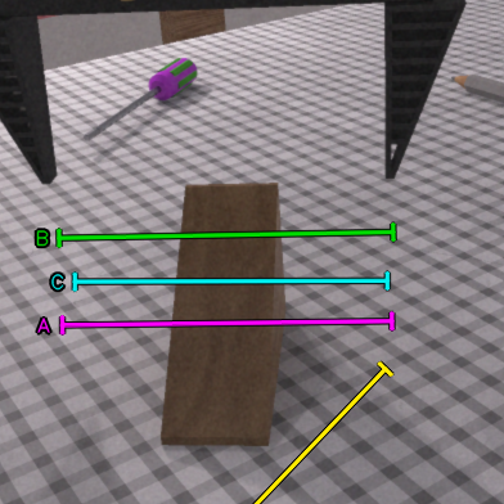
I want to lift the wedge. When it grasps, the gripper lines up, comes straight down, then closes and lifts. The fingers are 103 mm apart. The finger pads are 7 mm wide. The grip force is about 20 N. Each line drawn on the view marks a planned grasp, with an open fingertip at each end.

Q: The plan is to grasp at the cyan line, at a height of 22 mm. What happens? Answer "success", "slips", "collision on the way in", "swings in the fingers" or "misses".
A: success
